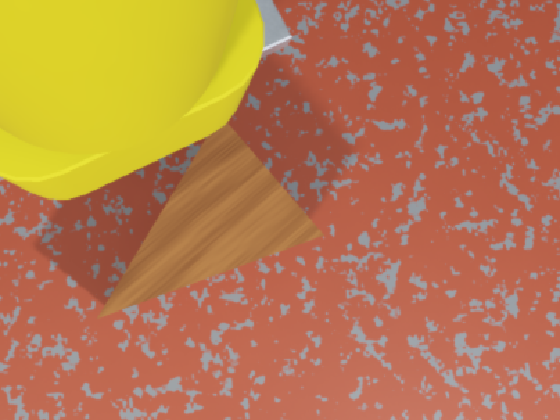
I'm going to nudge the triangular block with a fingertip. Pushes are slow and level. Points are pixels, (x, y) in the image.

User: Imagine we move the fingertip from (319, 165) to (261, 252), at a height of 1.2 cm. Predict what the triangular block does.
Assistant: It slides, and turns clockwise by about 35° (seen from above).
